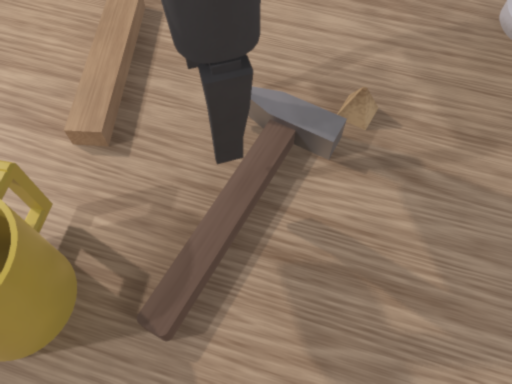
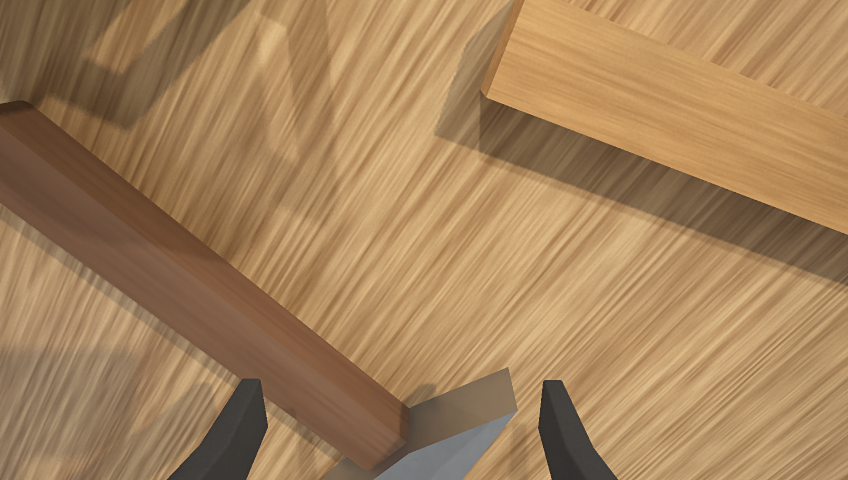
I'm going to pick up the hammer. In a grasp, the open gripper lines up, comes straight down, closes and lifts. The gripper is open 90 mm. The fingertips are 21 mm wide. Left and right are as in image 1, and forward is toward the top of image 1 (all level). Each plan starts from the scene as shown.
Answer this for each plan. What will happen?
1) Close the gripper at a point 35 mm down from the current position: A finger hits the hammer on the way in.
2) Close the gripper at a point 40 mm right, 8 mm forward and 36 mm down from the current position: A finger hits the hammer on the way in.
